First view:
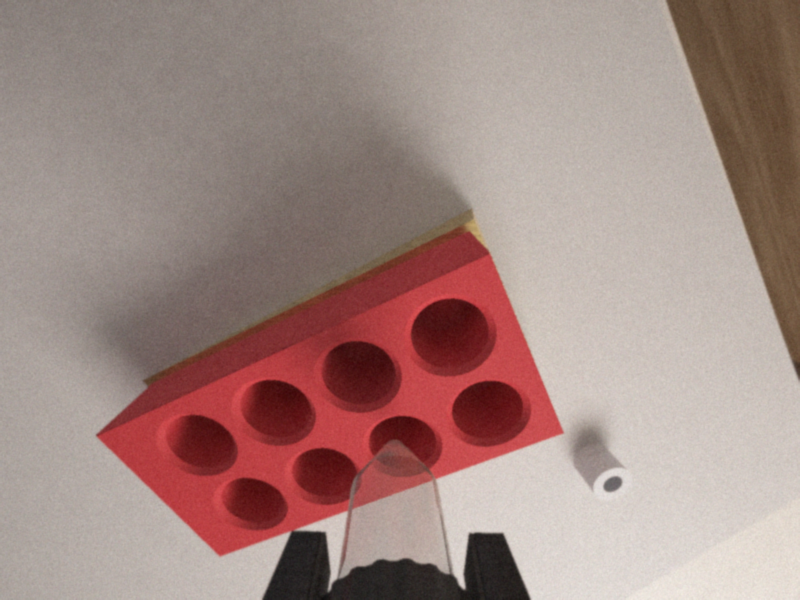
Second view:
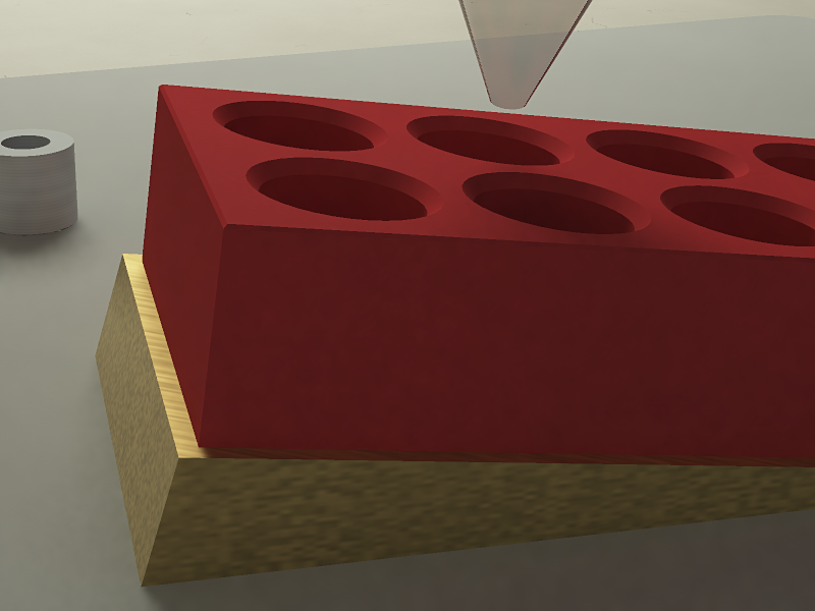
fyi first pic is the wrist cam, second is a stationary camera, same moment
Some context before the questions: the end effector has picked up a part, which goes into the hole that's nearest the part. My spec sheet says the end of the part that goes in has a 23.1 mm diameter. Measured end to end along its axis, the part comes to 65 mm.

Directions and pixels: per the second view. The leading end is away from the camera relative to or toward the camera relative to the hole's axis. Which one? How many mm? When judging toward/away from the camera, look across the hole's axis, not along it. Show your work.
The second view: leading end at [508, 101], hole at [490, 139]
The first view: leading end at [394, 448], hole at [402, 447]
Let g be the gap along the axis, d the offset away from the second view's camera, and s the offset to the right in the second view
s ≈ 1.7 mm
In the second view it looks 6.3 mm out along the axis: 0.97 g + 0.24 d = 6.3
In the first view it looks 0.2 mm out along the axis: 0.69 g + 0.72 d + 0.07 s = 0.2
Solving: g = 8.5 mm, d = -8.0 mm
So: 8.0 mm toward
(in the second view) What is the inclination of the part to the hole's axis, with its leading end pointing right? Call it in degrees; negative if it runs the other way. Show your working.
Leading end at [508, 101]
10 mm back along its center line: [516, 42]
If it were straight, that would be at [519, 39]
The difference has a component of 2.6 px left
At about 6.47 px/mm, that's 2.6 / 6.47 = 0.4 mm
Its tail end leans asin(0.4 / 10) = 2° that way, so its leading end points right
So: 2
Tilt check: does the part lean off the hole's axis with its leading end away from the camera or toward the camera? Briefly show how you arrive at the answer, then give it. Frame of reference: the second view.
If it were straight, the part would be seen about 77° from end-on
It's seen about 67° from end-on
Its tail end leans 77 - 67 = 10° toward the camera, so its leading end points away from the camera
So: Away
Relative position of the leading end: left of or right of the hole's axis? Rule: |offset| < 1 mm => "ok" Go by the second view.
Right
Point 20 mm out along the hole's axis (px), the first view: [402, 497]
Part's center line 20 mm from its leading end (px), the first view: [395, 493]
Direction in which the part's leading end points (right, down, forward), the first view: [-0.01, -0.20, 0.98]
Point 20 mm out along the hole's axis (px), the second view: [511, 19]
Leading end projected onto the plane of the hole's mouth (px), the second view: [498, 153]
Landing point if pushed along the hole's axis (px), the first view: [394, 429]
